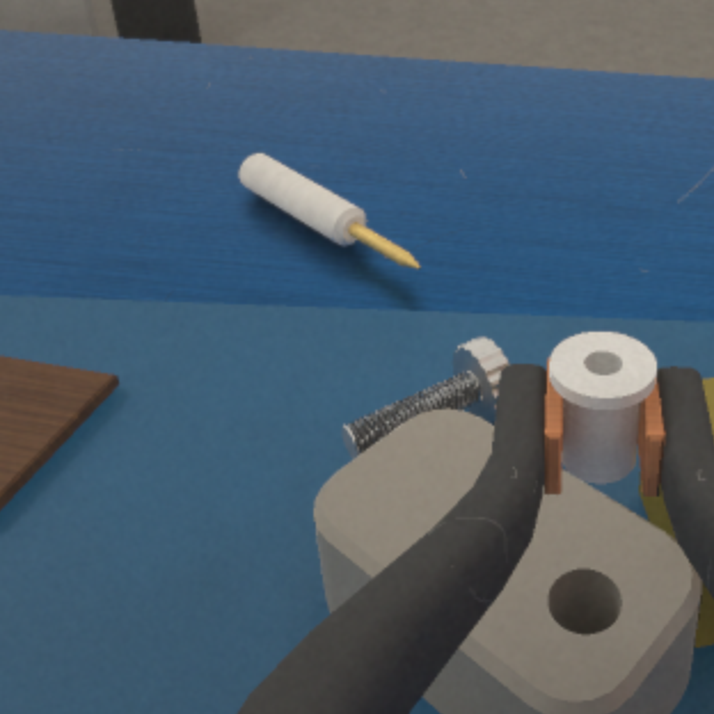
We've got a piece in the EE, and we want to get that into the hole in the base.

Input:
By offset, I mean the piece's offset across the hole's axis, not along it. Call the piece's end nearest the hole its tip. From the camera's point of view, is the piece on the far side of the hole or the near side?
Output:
The far side
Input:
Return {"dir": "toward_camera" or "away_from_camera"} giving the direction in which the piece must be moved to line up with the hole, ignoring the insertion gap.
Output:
{"dir": "toward_camera"}
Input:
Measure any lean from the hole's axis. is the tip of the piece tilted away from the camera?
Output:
no
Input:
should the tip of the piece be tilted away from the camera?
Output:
yes
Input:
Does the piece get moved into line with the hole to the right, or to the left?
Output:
left
